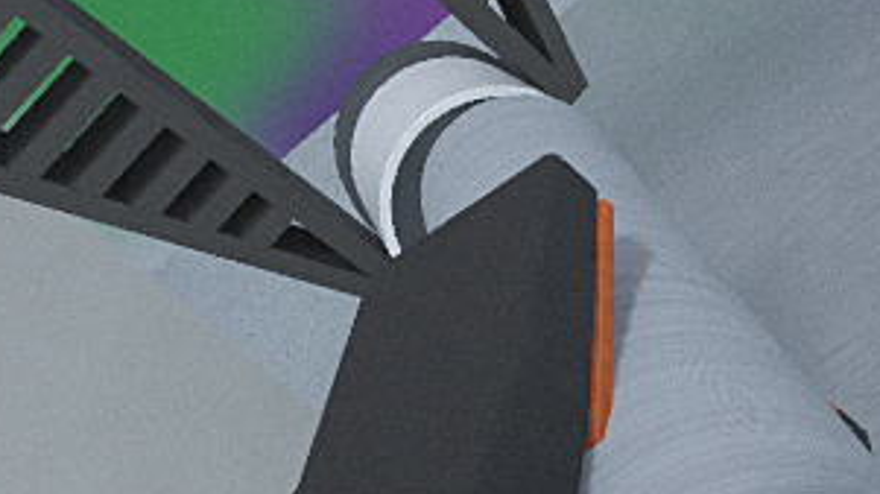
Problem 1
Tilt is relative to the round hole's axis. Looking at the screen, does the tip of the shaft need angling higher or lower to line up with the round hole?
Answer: Lower
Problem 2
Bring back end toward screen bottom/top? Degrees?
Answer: Toward screen top, 4°
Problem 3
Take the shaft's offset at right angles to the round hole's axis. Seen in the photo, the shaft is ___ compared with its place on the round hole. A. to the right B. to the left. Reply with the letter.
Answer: A
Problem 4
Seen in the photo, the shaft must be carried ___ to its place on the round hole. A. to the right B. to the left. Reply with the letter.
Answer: B
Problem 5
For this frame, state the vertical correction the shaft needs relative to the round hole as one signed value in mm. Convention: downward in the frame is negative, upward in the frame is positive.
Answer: -2.5 mm
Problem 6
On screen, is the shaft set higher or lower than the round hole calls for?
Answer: higher
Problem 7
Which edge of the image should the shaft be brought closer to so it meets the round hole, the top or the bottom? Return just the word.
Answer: bottom
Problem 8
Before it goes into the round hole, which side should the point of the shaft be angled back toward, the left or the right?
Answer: It should be angled back toward the left.
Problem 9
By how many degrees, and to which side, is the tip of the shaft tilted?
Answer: 5° to the right
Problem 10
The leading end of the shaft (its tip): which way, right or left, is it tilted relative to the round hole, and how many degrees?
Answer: Right, 5°
